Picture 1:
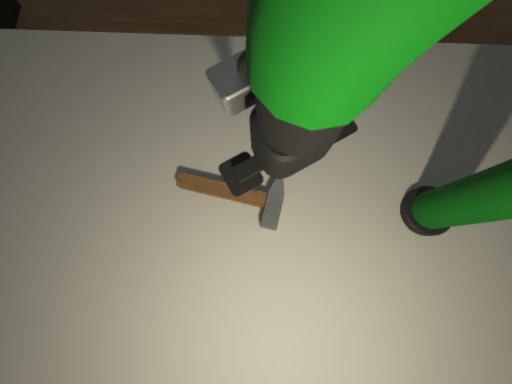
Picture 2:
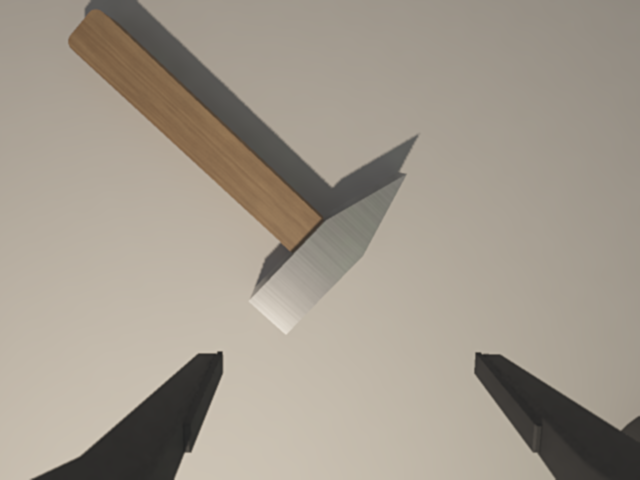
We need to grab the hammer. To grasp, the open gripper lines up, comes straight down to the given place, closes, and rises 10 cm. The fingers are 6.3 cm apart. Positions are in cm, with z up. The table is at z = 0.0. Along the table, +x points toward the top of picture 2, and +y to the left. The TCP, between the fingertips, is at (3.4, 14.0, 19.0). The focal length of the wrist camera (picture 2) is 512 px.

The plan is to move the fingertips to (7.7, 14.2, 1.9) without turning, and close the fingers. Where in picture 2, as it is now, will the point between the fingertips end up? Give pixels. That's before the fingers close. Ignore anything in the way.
(324, 170)

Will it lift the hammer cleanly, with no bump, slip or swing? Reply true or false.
false

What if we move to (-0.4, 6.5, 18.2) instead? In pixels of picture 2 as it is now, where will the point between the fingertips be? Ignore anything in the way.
(611, 477)

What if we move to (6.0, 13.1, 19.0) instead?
(388, 262)
